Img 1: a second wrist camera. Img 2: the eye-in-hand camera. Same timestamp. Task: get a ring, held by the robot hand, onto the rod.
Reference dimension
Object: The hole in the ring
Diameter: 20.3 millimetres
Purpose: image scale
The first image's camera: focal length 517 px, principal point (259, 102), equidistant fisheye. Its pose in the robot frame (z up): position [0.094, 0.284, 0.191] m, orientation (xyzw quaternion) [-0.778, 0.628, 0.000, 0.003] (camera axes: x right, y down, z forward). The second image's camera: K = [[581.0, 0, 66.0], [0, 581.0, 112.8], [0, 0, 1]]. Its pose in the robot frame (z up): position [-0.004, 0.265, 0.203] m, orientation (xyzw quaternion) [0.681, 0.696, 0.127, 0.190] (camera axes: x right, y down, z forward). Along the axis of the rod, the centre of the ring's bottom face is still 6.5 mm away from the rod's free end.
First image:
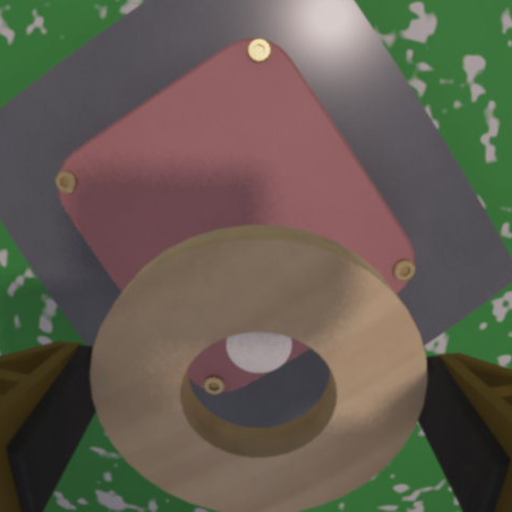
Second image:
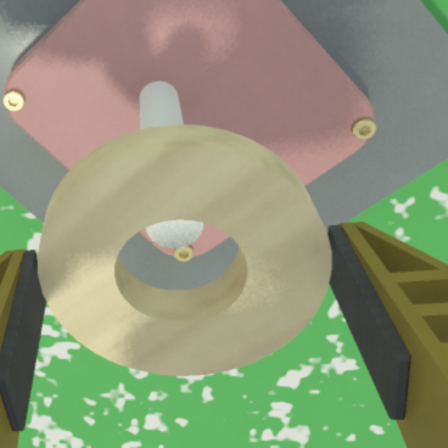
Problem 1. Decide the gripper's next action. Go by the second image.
It's lined up and straight, so slide it straight on.
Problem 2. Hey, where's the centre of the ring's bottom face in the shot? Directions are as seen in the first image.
(258, 372)
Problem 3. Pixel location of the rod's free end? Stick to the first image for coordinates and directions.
(259, 345)
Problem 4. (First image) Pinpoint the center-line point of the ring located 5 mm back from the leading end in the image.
(258, 390)
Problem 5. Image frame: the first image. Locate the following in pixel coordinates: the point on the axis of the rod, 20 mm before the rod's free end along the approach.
(258, 417)
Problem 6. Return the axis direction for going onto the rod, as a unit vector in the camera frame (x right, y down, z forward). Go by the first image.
[0.00, 0.00, 1.00]
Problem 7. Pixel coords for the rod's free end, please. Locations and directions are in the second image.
(174, 225)
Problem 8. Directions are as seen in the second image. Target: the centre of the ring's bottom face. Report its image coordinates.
(176, 243)
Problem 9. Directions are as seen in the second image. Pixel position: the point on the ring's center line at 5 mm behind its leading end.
(178, 263)
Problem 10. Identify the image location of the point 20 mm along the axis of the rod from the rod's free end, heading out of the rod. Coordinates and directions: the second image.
(184, 309)
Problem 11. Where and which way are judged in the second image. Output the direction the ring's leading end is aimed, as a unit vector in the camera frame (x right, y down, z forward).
[0.09, -0.43, 0.90]
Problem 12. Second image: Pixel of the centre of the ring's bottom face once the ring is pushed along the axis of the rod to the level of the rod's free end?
(173, 220)
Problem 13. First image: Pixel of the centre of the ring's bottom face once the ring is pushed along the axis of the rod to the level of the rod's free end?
(258, 352)
